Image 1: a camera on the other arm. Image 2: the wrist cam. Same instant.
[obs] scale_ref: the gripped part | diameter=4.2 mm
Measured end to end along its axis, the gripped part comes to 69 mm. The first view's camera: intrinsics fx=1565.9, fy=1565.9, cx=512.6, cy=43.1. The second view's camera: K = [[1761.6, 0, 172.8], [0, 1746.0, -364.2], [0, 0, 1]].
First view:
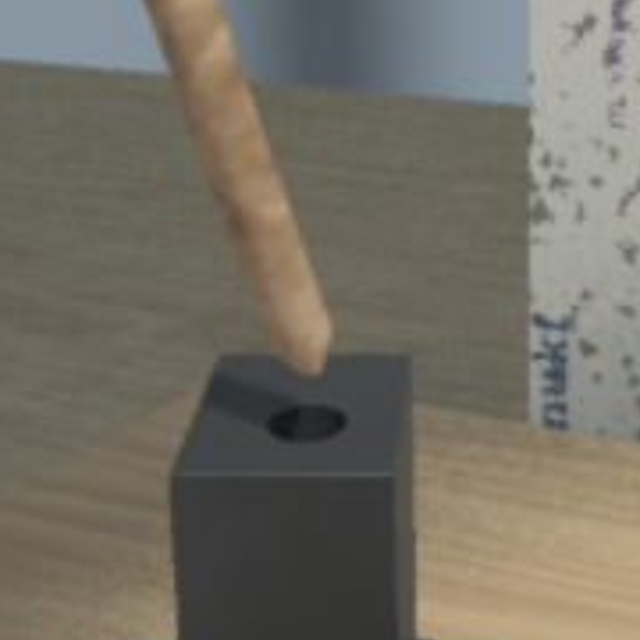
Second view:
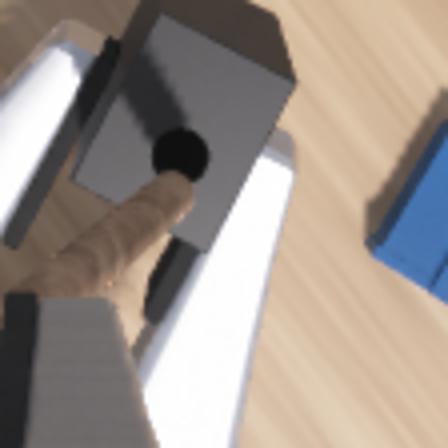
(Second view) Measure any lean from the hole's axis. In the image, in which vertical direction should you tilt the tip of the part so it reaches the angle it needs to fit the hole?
Up
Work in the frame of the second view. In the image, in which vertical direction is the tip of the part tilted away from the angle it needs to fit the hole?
Down
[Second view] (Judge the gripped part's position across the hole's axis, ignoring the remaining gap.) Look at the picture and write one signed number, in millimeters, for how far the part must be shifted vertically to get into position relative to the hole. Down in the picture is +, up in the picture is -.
-2 mm
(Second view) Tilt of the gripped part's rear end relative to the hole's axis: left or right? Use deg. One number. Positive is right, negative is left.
-16
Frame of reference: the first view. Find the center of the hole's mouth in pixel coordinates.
(306, 423)
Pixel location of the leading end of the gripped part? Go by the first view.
(312, 370)
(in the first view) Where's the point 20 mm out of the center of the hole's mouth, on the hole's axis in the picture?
(297, 143)
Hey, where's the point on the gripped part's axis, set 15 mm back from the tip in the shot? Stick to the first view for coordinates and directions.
(241, 171)
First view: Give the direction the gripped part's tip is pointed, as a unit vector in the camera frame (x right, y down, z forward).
[0.26, 0.91, 0.33]
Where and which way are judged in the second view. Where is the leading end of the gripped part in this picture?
(179, 188)
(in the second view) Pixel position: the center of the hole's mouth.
(180, 156)
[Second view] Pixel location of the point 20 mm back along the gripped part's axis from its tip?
(110, 246)
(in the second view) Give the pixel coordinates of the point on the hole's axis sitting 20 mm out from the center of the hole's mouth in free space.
(179, 220)
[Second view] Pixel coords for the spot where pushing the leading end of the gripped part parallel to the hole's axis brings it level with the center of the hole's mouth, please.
(179, 174)
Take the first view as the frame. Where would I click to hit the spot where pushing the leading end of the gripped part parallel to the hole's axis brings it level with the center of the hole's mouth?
(314, 433)
